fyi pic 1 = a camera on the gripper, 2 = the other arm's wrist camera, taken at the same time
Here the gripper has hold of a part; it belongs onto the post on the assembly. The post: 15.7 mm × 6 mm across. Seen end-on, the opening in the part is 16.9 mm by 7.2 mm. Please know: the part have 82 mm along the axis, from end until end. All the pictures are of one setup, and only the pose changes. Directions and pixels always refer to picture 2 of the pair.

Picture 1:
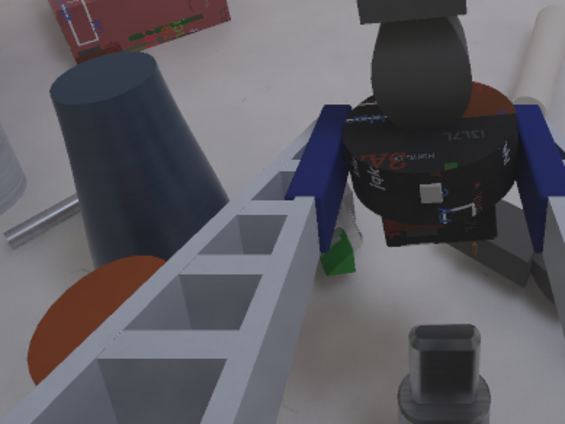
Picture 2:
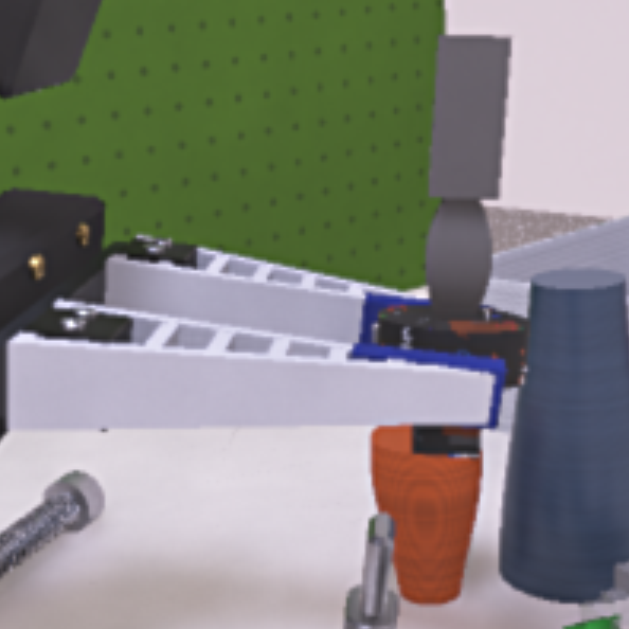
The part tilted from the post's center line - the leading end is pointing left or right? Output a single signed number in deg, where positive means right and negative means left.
3
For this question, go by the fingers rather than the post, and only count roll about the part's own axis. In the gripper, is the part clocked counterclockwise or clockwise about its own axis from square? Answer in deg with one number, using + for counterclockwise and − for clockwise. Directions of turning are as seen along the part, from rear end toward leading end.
0
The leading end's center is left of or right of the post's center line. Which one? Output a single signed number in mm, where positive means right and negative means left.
11
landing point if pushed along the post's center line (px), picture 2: [432, 529]

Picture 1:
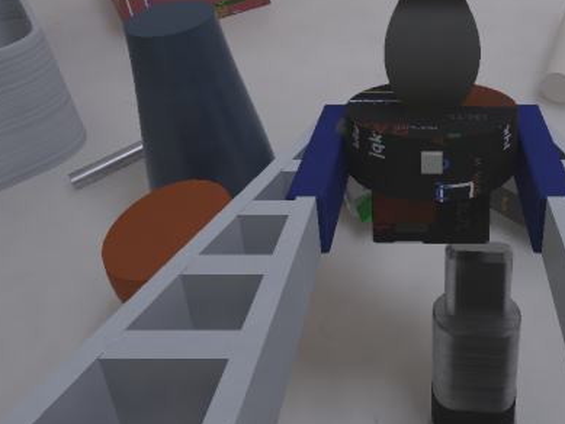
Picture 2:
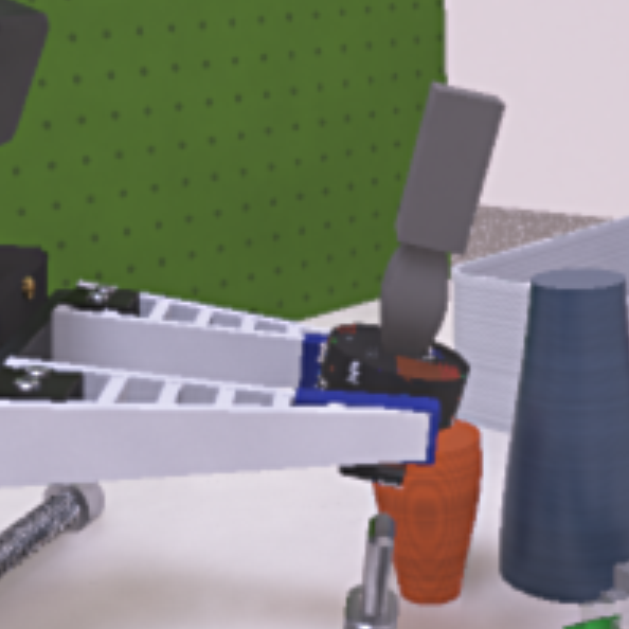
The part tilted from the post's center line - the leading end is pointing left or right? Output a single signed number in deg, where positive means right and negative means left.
-8
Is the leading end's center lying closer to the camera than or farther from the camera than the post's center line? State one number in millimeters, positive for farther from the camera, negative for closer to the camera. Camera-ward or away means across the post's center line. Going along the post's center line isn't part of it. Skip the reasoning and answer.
11
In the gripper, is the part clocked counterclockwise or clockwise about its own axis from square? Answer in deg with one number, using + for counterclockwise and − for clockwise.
0
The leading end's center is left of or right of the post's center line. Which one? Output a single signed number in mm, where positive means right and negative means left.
-4
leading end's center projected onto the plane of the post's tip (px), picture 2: [364, 502]
